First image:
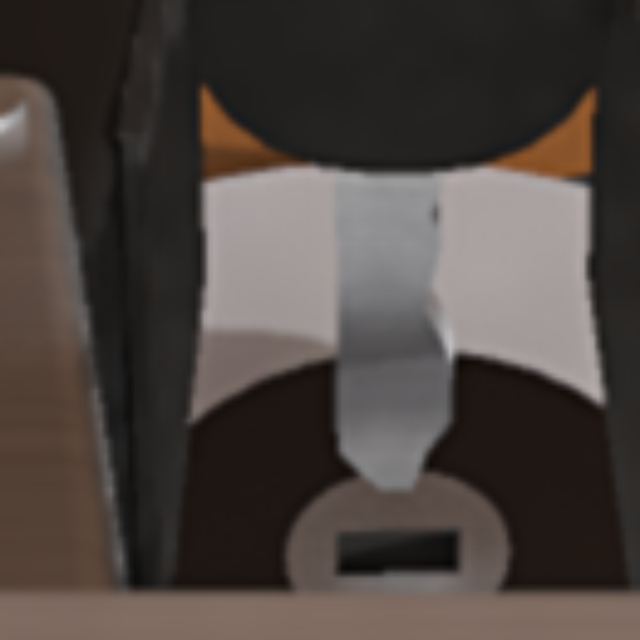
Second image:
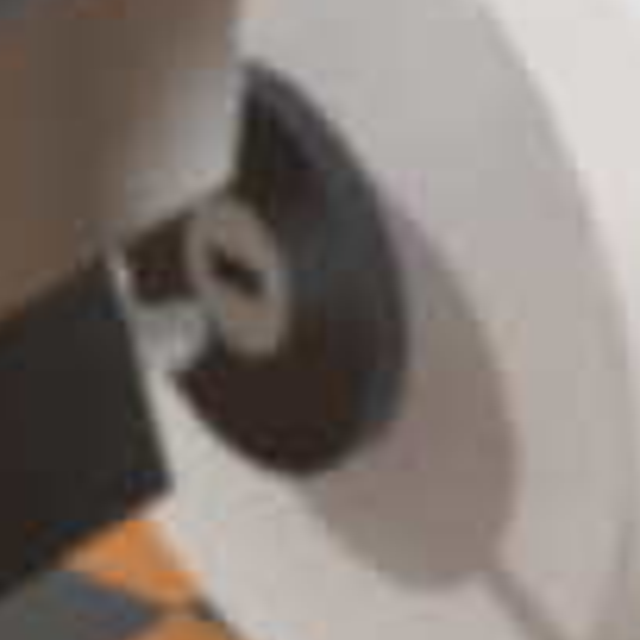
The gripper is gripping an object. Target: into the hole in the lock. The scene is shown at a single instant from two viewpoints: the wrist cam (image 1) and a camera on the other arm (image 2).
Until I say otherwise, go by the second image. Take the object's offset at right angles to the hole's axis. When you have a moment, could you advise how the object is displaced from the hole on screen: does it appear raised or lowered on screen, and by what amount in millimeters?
Lowered, 2 mm
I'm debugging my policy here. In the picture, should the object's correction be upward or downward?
Upward
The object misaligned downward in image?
Yes
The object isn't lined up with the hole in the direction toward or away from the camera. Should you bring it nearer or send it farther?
Nearer
